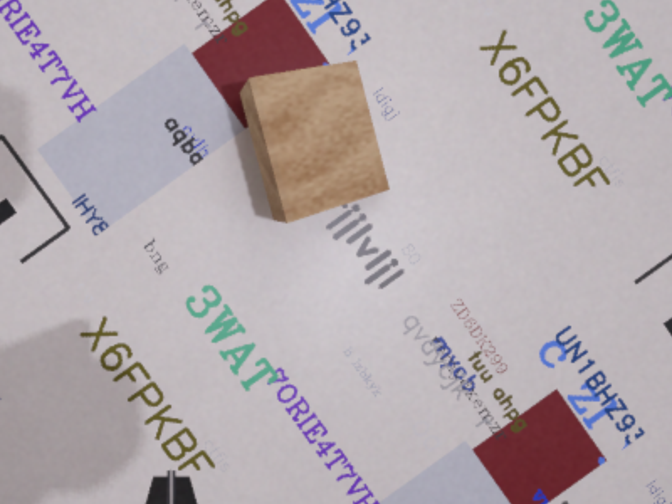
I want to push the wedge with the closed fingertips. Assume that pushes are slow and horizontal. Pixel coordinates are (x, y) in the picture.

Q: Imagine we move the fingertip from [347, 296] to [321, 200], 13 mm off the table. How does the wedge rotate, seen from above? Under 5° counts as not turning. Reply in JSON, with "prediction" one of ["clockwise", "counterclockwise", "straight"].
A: {"prediction": "straight"}
